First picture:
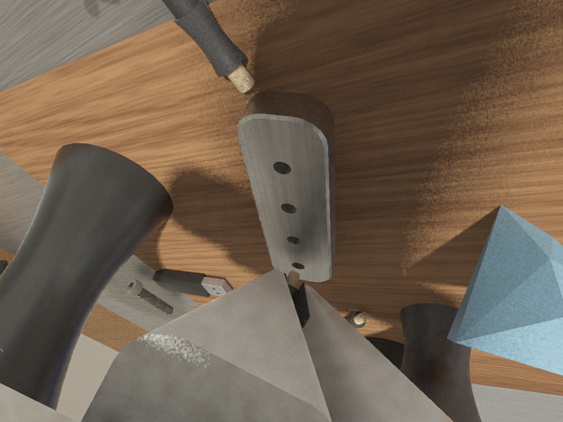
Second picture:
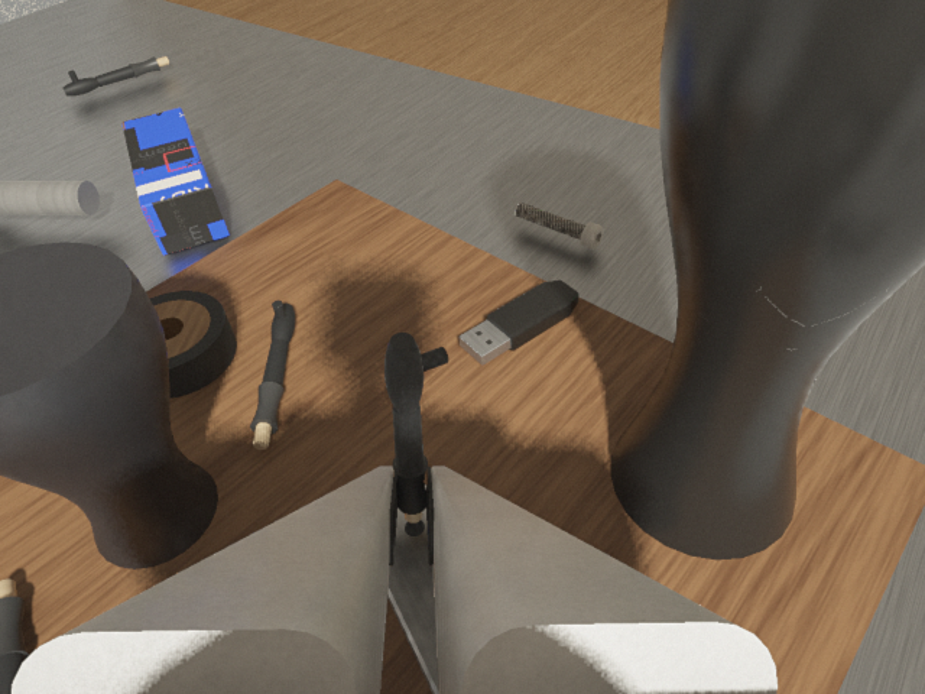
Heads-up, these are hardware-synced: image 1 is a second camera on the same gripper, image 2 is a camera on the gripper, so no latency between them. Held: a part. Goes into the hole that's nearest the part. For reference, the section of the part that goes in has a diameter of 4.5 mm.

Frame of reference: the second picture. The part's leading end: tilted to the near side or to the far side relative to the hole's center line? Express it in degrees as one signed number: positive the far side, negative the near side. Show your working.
If it were straight, the part would be seen about 31° from end-on
It's seen about 33° from end-on
Its back end leans 33 - 31 = 2° to the far side, so its leading end points to the near side
Final answer: -2
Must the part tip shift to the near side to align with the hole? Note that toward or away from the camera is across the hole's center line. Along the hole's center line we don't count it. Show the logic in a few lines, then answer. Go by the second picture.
The second picture: leading end at [413, 515], hole at [414, 527]
The first picture: leading end at [294, 273], hole at [298, 266]
Let g be the gap along the axis, d the offset away from the second picture's camera, and s the offset to the right in the second picture
s ≈ 0.3 mm
In the second picture it looks 2.8 mm out along the axis: 0.5 g + 0.87 d = 2.8
In the first picture it looks 3.1 mm out along the axis: 0.9 g + 0.44 d - 0.02 s = 3.1
Solving: g = 2.6 mm, d = 1.7 mm
Final answer: Yes
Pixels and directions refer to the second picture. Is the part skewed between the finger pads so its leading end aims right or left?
Right
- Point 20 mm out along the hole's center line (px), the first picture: [284, 315]
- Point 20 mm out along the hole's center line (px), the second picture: [405, 482]
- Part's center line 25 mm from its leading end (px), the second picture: [409, 452]
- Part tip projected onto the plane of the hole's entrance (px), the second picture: [414, 520]
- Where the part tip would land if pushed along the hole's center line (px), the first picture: [296, 267]
